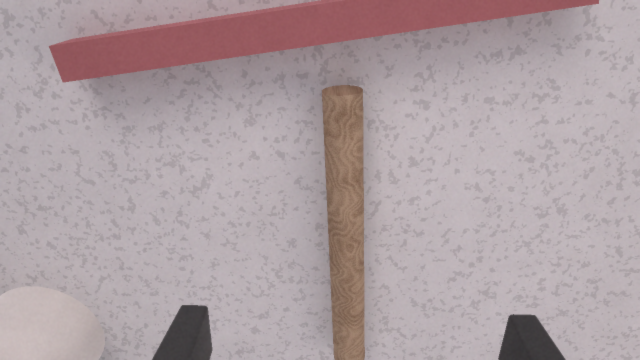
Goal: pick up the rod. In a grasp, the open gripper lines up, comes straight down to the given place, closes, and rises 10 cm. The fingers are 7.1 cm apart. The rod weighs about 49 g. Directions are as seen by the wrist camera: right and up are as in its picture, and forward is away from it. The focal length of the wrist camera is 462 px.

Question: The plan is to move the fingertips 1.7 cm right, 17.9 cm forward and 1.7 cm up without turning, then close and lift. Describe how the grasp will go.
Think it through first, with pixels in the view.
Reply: Open fingertips: (304, 211) and (417, 214)
Their height above the table: 1.1 cm
Way in: clear.
The fingers overlap it by 1.2 cm from their tips.
Width at the pads: 2.2 cm
Once gripped, the pads press on it head-on.
Weight: about 49 g
Center of mass: (346, 242), 2.1 cm horizontally from the middle of where it's gripped
The pads can hold that.
Answer: It's held firmly, and lifts cleanly.

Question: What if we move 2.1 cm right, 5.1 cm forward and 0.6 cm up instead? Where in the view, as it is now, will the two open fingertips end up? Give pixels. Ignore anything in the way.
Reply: (304, 265) and (506, 270)

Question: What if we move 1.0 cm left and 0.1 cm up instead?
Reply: (168, 323) and (461, 332)
